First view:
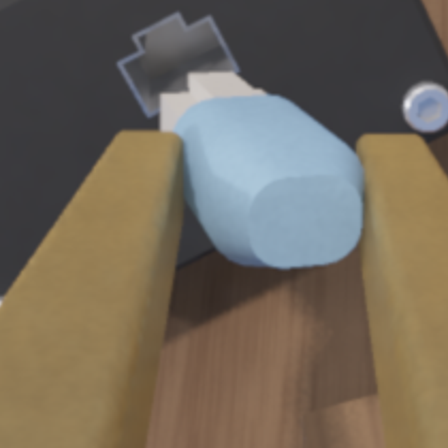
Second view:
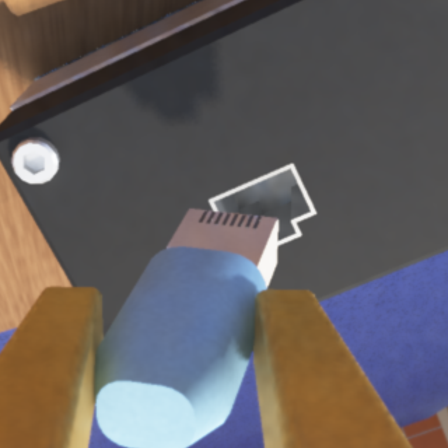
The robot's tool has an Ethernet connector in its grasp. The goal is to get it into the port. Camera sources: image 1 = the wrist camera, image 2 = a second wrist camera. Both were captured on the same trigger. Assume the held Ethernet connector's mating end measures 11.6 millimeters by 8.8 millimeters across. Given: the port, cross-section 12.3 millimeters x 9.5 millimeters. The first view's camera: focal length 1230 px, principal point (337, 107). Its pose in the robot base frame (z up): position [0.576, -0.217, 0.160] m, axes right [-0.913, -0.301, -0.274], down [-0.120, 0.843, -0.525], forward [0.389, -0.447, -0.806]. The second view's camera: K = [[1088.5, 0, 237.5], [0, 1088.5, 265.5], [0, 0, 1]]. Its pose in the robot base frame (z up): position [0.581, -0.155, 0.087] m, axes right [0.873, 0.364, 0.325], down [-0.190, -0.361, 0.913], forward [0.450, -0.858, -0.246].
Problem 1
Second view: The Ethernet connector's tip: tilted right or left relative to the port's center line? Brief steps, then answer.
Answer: Tip at (233, 235)
30 mm back along its center line: (173, 358)
If it were straight, that would be at (218, 340)
The difference has a component of 42.7 px left
At about 9.51 px/mm, that's 42.7 / 9.51 = 4.5 mm
Its back end leans asin(4.5 / 30) = 9° that way, so its tip points right
So: Right
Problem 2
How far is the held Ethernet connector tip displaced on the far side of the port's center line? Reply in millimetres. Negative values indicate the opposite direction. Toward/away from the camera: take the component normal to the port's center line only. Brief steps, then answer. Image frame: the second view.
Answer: The second view: tip at (233, 235), port at (262, 206)
The first view: tip at (210, 119), port at (178, 66)
Let g be the gap along the axis, d the offset away from the second view's camera, and s the offset to the right in the second view
s ≈ -3.5 mm
In the second view it looks 4.0 mm out along the axis: 0.34 g + 0.94 d + 0.03 s = 4.0
In the first view it looks 6.3 mm out along the axis: 0.26 g - 0.96 d - 0.12 s = 6.3
Solving: g = 16.6 mm, d = -1.6 mm
So: -1.6
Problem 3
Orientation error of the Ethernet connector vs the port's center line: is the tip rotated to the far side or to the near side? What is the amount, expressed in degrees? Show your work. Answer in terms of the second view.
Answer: Tip at (233, 235)
30 mm back along its center line: (173, 358)
If it were straight, that would be at (218, 340)
The difference has a component of 25.2 px to the far side
At about 8.43 px/mm, that's 25.2 / 8.43 = 3.0 mm
Its back end leans asin(3.0 / 30) = 6° that way, so its tip points to the near side
So: Near side, 6°
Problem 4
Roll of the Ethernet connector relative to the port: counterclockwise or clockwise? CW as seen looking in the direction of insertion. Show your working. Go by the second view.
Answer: Across its tip, its midline runs from (190, 230) to (277, 240)
Matched to the port, that would run from (194, 249) to (273, 221)
So it's rolled about 27° clockwise
So: Clockwise
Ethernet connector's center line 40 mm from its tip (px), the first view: (303, 218)
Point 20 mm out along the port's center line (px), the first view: (181, 114)
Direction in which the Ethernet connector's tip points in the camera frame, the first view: [-0.29, -0.20, 0.93]
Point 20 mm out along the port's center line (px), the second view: (258, 260)
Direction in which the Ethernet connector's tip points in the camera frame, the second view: [0.21, -0.46, 0.86]
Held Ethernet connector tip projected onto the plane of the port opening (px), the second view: (239, 193)
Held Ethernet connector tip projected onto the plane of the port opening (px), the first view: (205, 80)
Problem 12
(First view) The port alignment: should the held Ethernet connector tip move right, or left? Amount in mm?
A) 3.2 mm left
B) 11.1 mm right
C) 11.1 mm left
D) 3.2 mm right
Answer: A
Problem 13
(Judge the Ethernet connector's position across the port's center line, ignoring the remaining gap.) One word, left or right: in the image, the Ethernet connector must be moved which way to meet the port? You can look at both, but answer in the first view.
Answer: left
